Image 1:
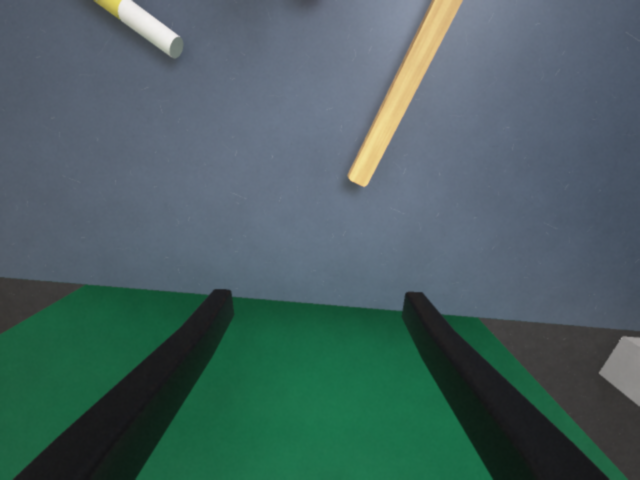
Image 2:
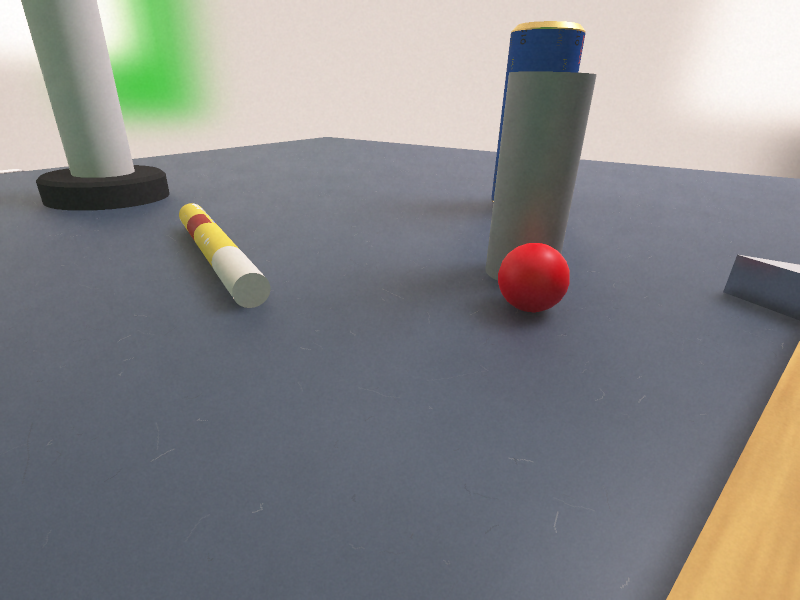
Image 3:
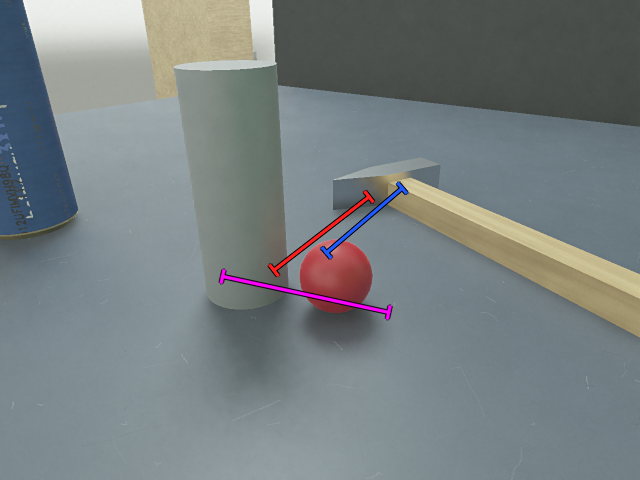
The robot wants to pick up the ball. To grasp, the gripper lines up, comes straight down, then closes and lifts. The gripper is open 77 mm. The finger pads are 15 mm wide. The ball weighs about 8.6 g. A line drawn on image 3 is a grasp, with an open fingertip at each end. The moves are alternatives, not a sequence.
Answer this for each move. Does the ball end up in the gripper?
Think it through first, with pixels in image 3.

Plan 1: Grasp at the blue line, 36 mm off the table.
Open fingertips: [326, 252] and [402, 188]
Way in: clear.
Between the pads: nothing. They close 5 mm short of it.
Answer: No.

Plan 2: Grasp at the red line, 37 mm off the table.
Open fingertips: [273, 270] and [369, 196]
Way in: clear.
Between the pads: nothing. They close 7 mm short of it.
Answer: No.
